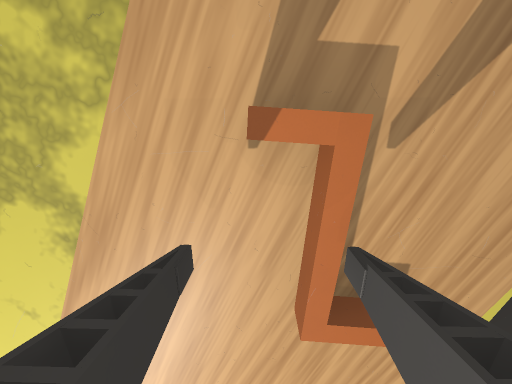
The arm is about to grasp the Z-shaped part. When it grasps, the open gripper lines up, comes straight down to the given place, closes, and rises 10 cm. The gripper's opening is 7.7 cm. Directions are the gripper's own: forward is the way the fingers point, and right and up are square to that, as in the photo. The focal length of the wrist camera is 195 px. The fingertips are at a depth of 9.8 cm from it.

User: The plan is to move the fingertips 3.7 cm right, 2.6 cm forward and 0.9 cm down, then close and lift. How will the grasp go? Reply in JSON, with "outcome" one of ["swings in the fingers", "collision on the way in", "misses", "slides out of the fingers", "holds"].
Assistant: {"outcome": "holds"}
